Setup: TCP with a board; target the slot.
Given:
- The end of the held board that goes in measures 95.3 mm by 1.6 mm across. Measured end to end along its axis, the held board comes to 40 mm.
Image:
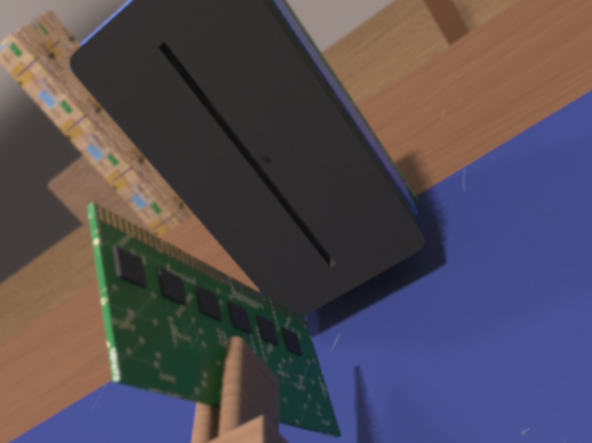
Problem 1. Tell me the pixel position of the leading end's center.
[219, 272]

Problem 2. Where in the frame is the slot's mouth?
[254, 164]

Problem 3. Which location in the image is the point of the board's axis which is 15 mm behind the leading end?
[231, 322]

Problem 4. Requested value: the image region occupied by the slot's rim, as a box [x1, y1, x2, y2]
[160, 45, 334, 264]

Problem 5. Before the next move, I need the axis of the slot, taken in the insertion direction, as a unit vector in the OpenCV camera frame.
[0.07, -0.54, 0.84]

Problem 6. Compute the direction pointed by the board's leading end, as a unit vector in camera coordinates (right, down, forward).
[-0.21, -0.86, 0.46]

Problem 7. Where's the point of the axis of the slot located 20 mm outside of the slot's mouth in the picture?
[253, 188]

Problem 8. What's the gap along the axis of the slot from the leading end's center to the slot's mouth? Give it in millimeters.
59 mm

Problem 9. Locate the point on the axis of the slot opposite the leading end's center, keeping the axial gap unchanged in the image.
[249, 250]

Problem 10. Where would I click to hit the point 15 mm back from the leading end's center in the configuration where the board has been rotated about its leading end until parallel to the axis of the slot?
[215, 303]

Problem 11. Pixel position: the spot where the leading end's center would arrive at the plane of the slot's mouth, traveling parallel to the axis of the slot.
[230, 183]

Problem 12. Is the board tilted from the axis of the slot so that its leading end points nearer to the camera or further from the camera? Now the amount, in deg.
nearer, 28.7°

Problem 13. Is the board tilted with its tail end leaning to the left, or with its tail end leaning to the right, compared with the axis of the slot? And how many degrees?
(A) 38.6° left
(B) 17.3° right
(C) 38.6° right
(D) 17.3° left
B

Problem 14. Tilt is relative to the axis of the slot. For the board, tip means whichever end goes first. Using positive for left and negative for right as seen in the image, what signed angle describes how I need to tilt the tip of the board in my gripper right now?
-17.3°

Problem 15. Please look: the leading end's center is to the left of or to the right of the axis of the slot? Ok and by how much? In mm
left, 7 mm

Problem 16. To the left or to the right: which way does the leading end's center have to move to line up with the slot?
right

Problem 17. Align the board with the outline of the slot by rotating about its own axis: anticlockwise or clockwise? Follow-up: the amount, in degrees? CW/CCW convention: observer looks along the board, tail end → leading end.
anticlockwise, 0.6°

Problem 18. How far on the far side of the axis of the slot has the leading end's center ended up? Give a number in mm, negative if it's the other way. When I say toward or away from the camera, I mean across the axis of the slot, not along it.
7
